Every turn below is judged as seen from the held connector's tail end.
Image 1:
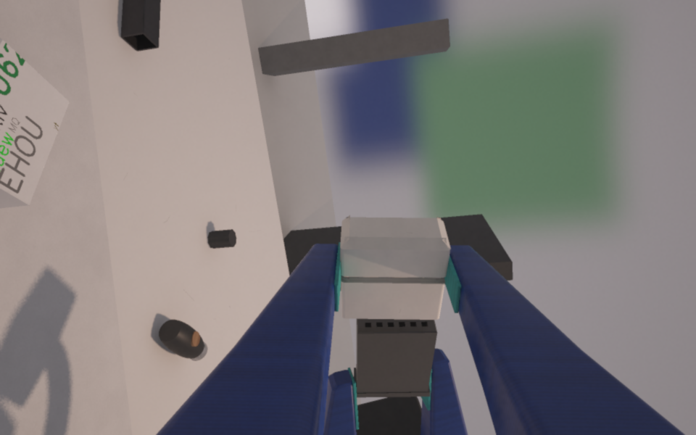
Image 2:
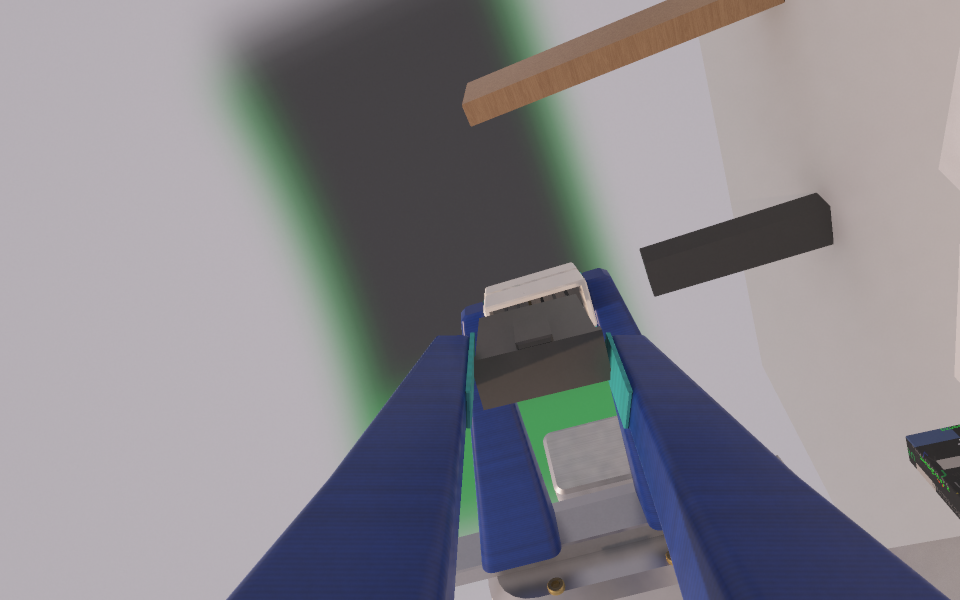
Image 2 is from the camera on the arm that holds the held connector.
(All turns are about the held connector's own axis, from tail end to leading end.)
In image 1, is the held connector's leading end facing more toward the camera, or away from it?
Toward
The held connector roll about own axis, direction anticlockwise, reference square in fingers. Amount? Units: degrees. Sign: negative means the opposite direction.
14
